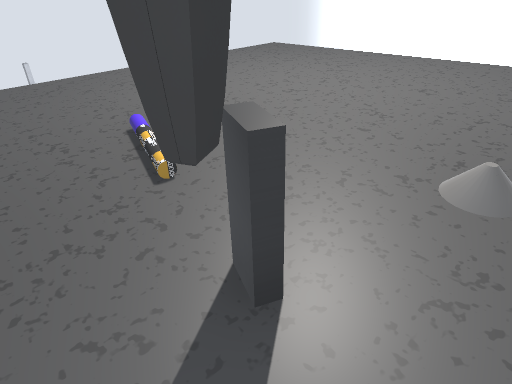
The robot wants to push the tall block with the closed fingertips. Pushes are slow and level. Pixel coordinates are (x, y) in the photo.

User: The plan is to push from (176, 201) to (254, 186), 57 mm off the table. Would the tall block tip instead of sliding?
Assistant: Yes.
